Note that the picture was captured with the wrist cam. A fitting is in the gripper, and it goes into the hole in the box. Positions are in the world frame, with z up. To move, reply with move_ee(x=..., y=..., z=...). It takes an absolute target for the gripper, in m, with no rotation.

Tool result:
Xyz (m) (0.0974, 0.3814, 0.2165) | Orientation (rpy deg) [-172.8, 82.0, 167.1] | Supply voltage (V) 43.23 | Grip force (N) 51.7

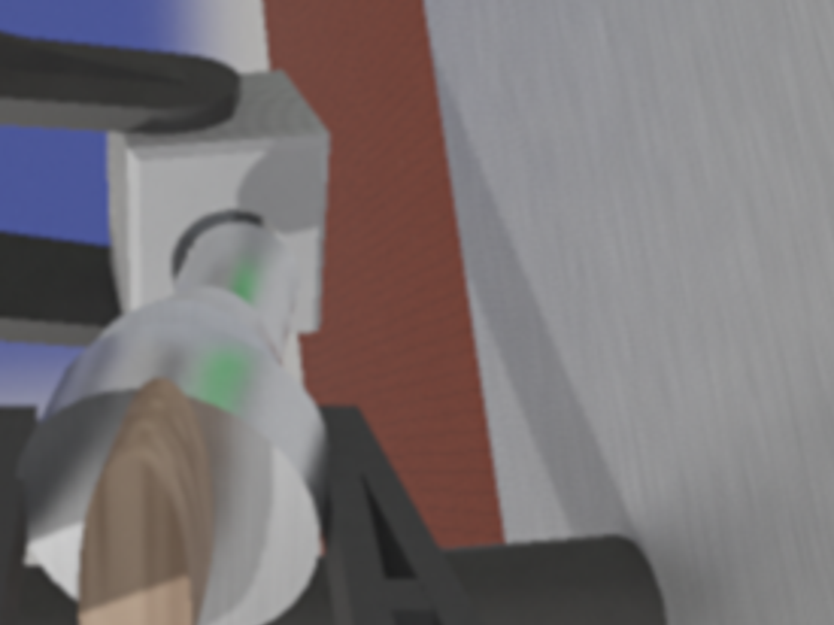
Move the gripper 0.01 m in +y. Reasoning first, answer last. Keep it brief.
Now at (0.0974, 0.3814, 0.2165)
Move by (0.0000, 0.0100, 0.0000)
x: 0.0974 + 0.0000 = 0.0974
y: 0.3814 + 0.0100 = 0.3914
z: 0.2165 + 0.0000 = 0.2165
Final answer: move_ee(x=0.0974, y=0.3914, z=0.2165)
